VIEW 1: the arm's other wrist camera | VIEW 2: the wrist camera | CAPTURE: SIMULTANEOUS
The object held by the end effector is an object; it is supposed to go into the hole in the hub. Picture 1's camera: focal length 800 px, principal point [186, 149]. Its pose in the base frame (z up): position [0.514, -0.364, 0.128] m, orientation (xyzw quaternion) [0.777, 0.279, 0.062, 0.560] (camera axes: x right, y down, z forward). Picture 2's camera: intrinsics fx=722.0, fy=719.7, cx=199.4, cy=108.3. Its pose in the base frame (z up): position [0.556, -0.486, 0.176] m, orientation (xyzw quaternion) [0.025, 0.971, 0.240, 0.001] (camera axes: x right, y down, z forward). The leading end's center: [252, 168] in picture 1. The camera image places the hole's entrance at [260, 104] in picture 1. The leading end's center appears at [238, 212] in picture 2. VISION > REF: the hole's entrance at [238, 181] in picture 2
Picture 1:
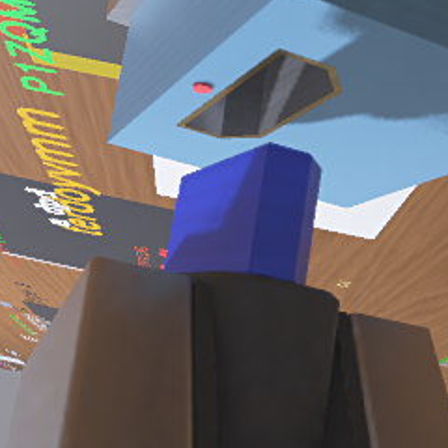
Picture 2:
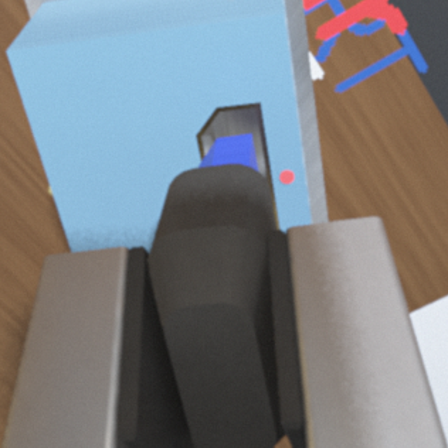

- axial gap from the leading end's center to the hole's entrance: 0.007 m
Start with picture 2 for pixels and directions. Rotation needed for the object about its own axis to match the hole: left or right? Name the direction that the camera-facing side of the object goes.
right
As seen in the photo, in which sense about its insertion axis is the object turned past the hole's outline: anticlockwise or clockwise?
anticlockwise
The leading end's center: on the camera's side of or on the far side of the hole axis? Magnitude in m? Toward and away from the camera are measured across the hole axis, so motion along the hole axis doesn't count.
0.000 m
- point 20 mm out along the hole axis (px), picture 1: [238, 293]
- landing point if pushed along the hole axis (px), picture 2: [239, 181]
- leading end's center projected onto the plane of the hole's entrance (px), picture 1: [260, 103]
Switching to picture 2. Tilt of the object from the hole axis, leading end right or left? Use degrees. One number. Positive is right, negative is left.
1.4
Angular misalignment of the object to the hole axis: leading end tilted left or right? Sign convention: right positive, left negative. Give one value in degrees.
1.4
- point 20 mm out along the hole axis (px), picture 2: [234, 277]
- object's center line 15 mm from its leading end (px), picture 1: [227, 317]
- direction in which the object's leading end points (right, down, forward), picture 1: [0.18, -0.95, 0.24]
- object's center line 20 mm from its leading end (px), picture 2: [229, 308]
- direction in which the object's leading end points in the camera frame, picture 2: [0.10, -0.38, 0.92]
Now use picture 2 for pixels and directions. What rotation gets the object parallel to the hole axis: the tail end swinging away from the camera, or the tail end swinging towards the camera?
away
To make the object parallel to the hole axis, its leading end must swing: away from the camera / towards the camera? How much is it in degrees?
6.1 deg towards
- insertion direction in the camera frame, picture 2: [0.07, -0.48, 0.88]
